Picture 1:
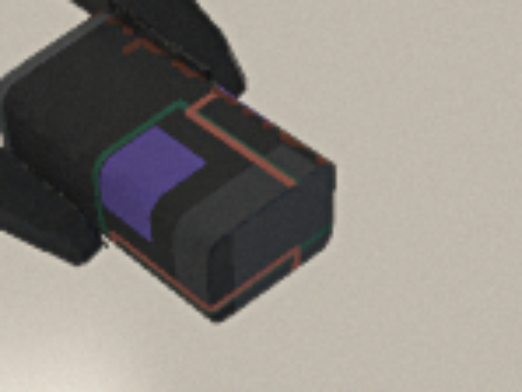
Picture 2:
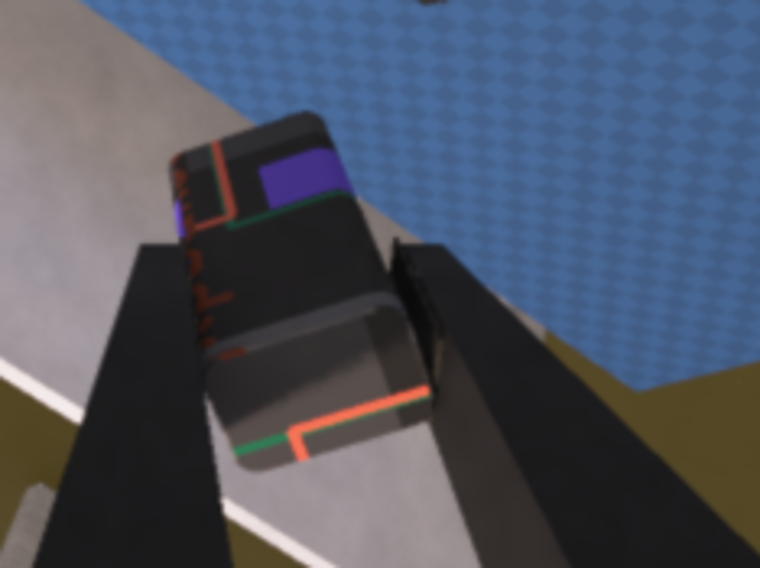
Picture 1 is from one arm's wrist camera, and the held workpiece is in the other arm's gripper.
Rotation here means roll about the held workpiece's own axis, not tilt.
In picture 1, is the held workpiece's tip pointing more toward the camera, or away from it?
Toward

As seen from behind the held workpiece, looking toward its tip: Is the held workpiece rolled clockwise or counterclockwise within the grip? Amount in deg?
21 degrees counterclockwise

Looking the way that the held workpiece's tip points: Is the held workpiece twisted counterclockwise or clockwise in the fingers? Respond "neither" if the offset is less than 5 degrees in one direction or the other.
Counterclockwise
